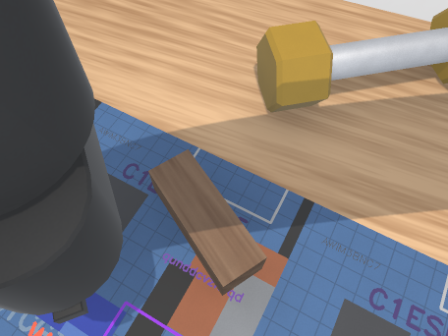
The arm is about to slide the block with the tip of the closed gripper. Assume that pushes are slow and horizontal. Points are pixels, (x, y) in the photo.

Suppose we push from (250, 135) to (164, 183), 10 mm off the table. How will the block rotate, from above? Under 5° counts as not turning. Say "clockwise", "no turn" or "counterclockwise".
counterclockwise
